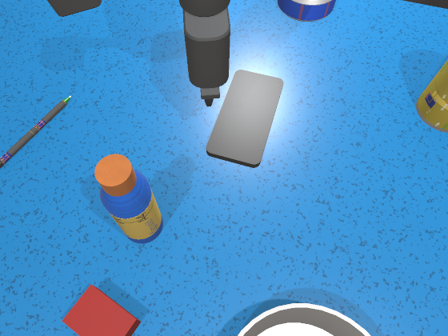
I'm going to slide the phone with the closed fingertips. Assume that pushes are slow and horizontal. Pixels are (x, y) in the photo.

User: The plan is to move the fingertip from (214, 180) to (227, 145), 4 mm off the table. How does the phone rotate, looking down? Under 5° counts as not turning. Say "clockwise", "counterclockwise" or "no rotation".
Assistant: no rotation
